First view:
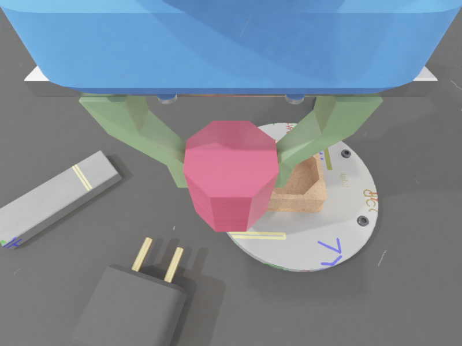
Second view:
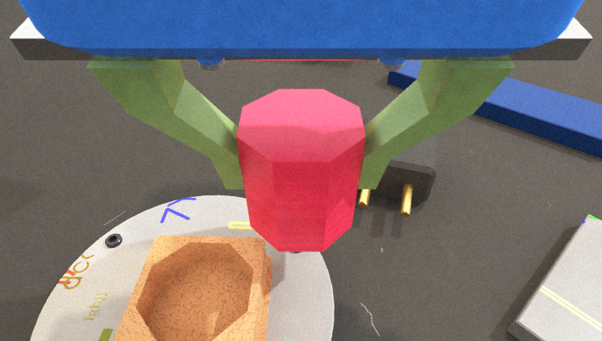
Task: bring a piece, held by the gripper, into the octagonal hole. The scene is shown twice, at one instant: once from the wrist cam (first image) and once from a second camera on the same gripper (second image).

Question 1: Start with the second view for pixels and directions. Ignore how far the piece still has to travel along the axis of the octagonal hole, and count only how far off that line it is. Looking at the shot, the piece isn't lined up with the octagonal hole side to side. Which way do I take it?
Left
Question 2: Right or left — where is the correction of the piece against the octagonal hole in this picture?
Left
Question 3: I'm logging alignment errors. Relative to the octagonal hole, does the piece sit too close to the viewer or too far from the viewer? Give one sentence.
It sits too far from the viewer.
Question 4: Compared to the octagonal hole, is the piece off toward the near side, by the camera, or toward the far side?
Toward the far side, 16.6 mm.
